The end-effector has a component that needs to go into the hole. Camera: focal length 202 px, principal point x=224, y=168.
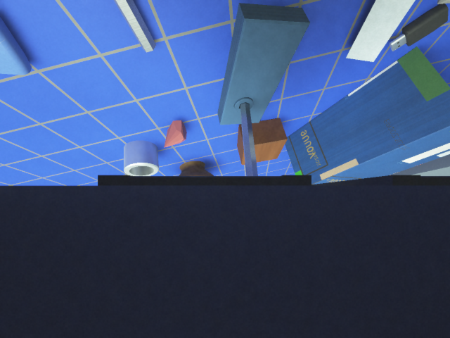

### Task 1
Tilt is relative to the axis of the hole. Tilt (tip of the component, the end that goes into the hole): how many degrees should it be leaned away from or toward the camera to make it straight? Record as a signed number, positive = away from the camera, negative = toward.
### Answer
-5°
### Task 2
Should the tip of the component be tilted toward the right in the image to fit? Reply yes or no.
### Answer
no
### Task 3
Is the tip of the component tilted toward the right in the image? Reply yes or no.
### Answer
yes
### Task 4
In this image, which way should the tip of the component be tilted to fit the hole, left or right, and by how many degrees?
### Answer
Left, 7 degrees
